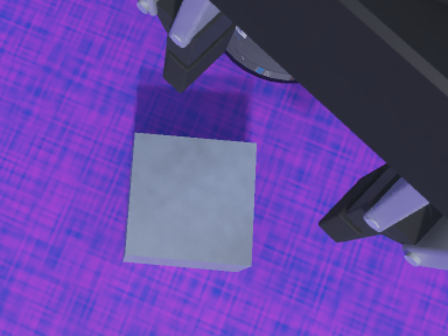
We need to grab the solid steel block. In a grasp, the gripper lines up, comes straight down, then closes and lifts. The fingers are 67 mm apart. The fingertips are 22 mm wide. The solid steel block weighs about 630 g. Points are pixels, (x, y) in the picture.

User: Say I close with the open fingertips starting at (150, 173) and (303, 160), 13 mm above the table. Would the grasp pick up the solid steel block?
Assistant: No.
